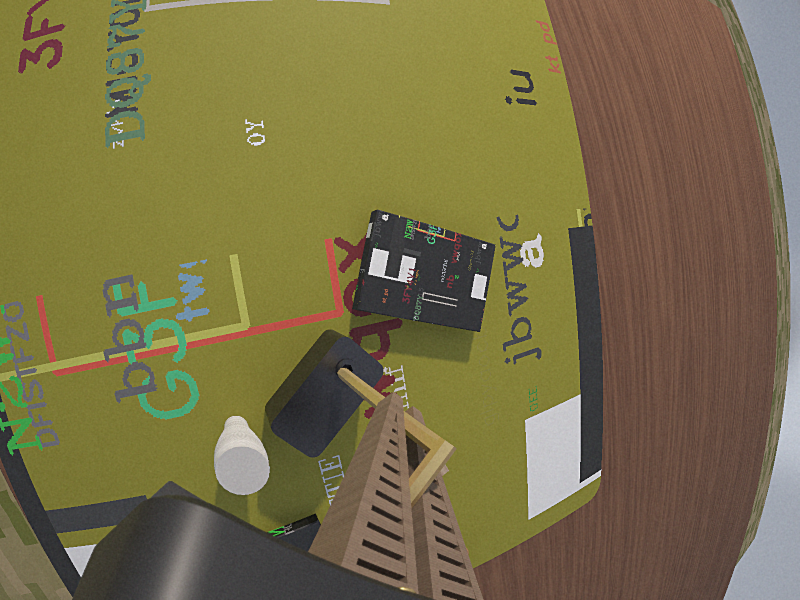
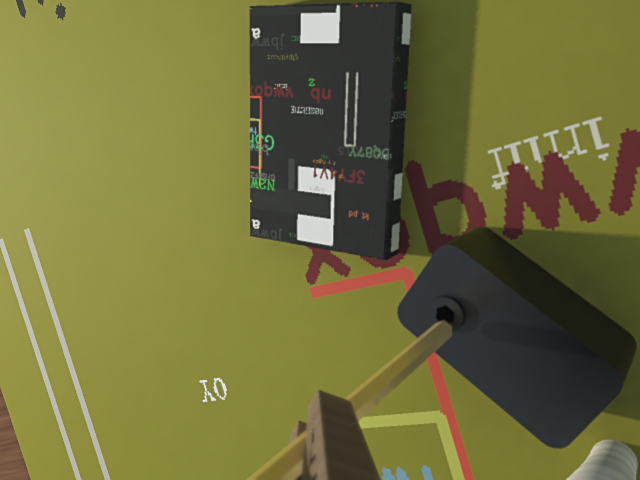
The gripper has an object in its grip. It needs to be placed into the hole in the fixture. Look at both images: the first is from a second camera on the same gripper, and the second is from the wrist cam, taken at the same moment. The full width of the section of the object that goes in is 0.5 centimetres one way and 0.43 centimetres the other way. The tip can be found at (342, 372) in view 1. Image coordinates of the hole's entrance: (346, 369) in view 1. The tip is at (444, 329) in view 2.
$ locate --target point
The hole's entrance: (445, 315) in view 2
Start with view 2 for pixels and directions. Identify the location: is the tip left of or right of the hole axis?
Right
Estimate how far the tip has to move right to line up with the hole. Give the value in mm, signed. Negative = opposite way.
-0.9
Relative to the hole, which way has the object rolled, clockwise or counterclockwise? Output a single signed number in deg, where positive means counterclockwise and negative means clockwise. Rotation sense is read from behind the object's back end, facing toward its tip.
1
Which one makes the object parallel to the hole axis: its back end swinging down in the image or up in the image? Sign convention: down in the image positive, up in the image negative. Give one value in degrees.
0
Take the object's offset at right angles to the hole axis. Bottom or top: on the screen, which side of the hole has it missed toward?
bottom
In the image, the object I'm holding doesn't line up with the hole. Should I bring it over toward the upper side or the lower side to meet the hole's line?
upper
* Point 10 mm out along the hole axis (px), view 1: (354, 375)
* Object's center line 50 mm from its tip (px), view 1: (387, 409)
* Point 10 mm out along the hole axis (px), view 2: (429, 327)
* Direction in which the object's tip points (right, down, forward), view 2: [0.51, -0.20, 0.83]
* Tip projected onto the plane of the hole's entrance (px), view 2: (448, 325)
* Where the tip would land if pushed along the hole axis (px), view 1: (340, 371)
